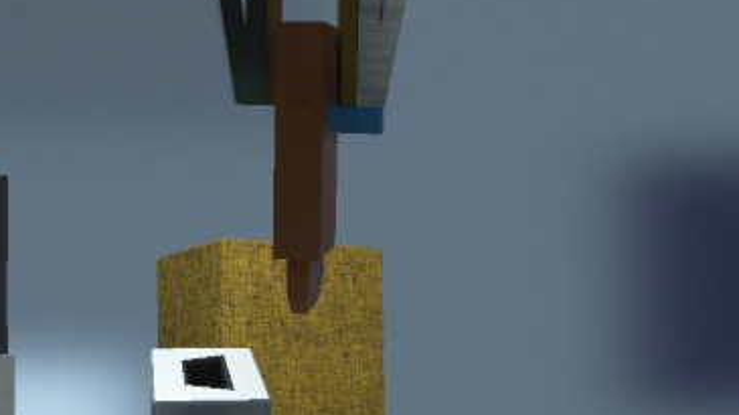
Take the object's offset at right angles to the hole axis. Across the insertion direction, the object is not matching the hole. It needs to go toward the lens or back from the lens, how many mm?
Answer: Toward the lens, 8.6 mm.
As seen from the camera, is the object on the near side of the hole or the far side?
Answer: far
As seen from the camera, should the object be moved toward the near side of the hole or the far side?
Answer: near
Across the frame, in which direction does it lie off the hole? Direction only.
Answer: right
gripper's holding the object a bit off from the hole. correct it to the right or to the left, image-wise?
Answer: to the left
